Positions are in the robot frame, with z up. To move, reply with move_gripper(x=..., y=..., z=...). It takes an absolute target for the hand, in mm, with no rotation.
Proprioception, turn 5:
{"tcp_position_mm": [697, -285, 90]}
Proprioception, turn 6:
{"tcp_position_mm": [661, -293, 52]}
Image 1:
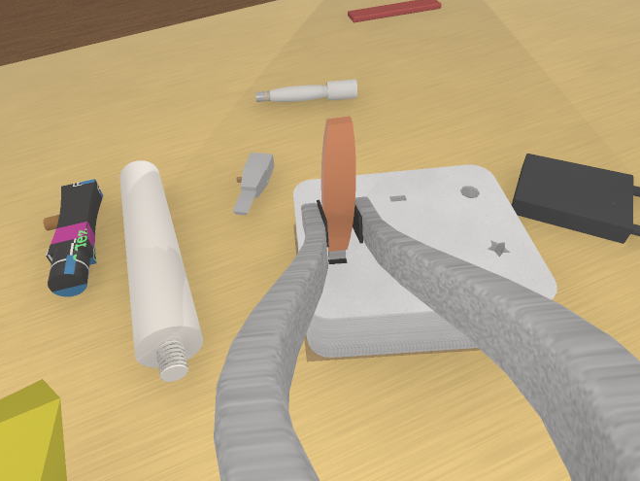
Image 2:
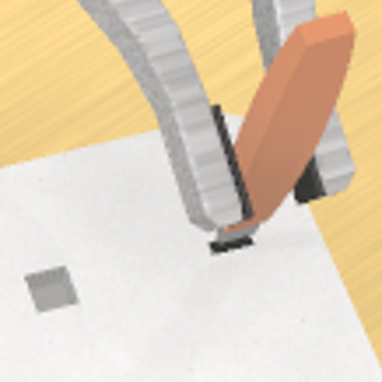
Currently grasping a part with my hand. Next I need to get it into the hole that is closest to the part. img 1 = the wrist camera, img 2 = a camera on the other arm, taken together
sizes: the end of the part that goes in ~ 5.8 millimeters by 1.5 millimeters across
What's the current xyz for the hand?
[661, -293, 52]
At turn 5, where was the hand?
[697, -285, 90]
